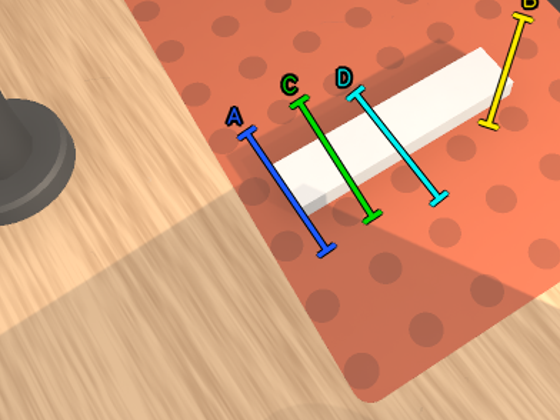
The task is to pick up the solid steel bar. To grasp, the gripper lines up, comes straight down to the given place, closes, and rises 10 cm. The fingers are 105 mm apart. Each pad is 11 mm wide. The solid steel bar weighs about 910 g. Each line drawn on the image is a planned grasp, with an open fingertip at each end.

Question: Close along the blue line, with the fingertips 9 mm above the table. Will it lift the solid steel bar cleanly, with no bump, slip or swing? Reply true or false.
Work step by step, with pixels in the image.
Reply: Open fingertips: (246, 132) and (326, 250)
Way in: clear.
The fingers overlap it by 8 mm from their tips.
Width at the pads: 37 mm
Once gripped, the pads press on it head-on.
Weight: about 910 g
Center of mass: (396, 128), 88 mm horizontally from the middle of where it's gripped
That's more twist than the pads can resist.
Answer: false
